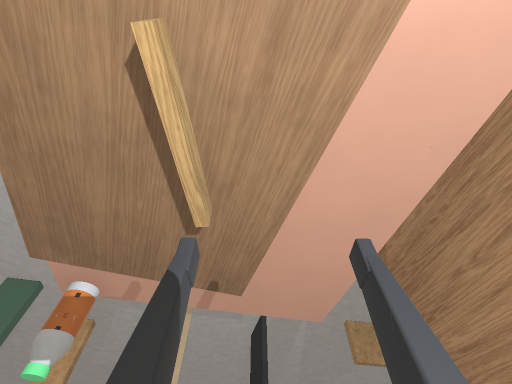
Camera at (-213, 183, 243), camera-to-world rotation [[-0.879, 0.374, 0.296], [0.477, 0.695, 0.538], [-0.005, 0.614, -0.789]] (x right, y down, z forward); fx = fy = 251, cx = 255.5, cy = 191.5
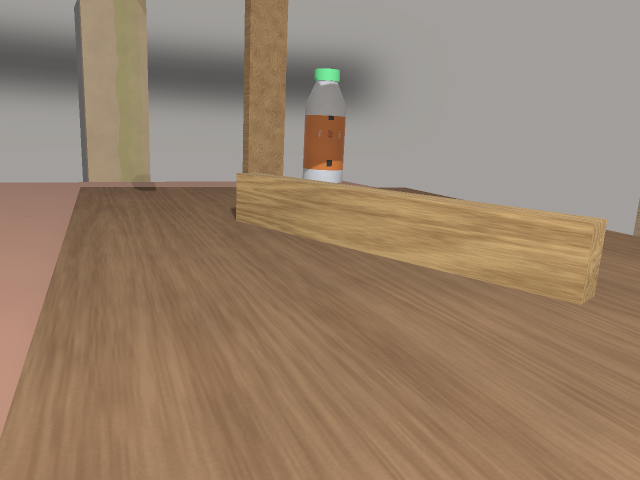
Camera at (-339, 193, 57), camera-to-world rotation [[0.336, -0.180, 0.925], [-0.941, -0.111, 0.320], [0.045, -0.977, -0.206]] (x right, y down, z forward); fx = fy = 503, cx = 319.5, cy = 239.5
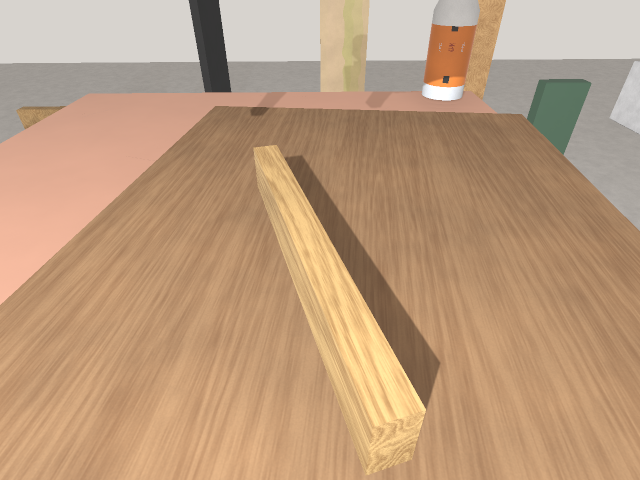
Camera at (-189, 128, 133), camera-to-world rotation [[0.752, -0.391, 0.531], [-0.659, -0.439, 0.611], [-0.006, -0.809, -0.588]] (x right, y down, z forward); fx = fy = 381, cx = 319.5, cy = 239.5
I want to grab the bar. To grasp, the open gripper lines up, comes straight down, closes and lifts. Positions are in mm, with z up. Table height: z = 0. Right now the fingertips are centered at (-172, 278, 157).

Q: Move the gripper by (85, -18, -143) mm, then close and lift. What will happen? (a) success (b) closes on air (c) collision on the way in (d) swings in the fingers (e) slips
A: a

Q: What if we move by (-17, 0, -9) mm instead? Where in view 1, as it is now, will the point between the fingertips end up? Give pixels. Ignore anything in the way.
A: (303, 224)

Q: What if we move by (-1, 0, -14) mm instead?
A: (275, 227)

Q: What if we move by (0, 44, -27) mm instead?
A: (300, 253)

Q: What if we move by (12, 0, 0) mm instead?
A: (255, 254)

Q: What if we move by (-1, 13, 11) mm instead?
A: (288, 278)

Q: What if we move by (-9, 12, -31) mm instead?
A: (292, 216)

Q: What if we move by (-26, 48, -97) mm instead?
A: (318, 183)

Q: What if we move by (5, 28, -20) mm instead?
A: (285, 250)
